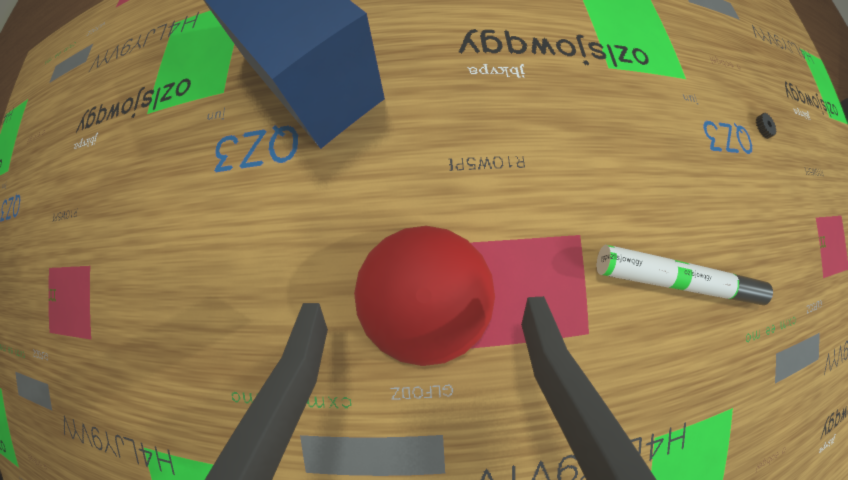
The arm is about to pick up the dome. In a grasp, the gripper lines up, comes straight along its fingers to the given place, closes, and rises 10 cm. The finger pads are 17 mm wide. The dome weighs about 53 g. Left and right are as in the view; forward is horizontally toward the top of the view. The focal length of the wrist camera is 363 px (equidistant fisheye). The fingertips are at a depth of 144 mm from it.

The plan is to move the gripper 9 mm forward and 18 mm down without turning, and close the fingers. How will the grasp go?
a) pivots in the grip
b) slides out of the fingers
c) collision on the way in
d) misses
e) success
e
